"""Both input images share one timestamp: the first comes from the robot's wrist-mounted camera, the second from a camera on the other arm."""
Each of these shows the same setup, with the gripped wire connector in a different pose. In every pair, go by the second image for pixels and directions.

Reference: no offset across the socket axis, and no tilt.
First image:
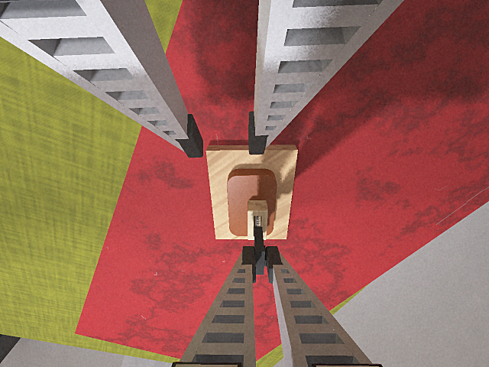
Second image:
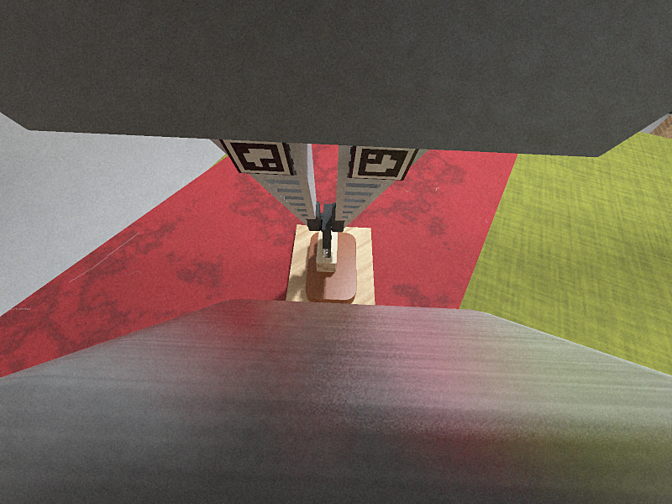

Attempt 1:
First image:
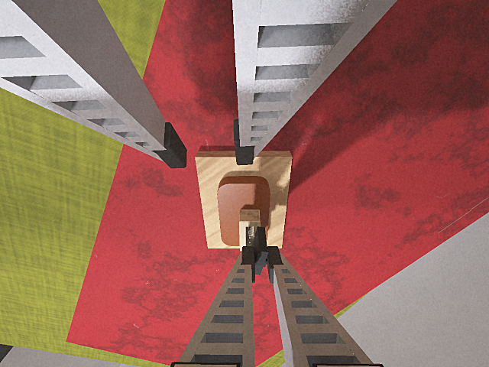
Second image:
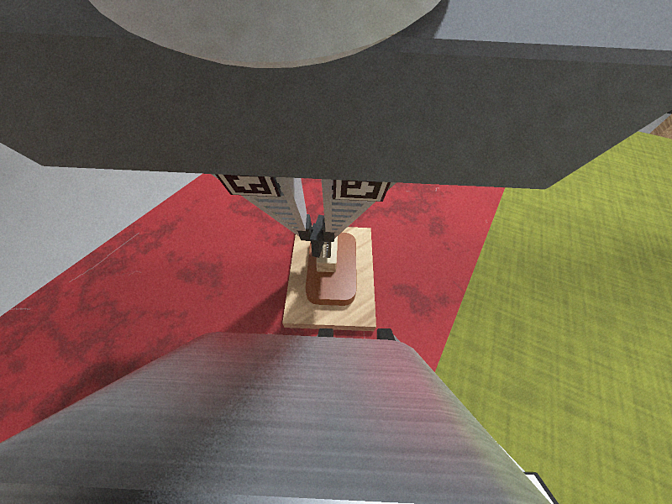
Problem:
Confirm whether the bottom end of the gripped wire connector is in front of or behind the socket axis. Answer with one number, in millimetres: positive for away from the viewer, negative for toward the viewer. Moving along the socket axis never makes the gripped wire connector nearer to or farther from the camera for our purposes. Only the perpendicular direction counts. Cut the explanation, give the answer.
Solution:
0

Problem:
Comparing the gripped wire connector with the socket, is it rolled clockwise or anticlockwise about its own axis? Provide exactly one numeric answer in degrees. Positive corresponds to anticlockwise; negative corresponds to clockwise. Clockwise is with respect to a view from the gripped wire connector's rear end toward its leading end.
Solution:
-12

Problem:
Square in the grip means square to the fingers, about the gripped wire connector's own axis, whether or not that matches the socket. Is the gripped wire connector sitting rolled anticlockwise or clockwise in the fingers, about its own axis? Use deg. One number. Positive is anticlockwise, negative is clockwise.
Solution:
-12
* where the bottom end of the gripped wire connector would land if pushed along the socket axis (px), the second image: [319, 246]

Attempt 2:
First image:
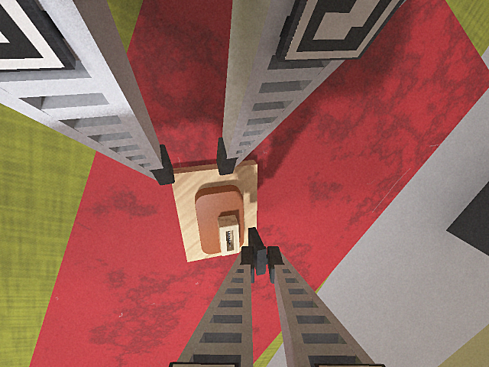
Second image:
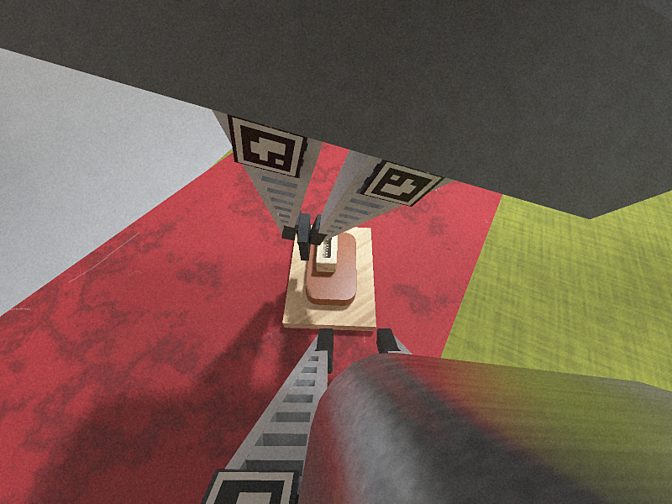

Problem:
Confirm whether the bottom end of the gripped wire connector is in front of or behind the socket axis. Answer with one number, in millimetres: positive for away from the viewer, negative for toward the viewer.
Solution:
-9

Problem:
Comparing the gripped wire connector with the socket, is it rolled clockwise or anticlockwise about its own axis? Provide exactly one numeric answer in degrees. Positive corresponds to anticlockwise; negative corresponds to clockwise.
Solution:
0

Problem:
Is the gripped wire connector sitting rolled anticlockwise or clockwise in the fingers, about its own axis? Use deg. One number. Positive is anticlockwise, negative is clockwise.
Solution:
0
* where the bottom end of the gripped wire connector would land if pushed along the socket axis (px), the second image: [307, 259]
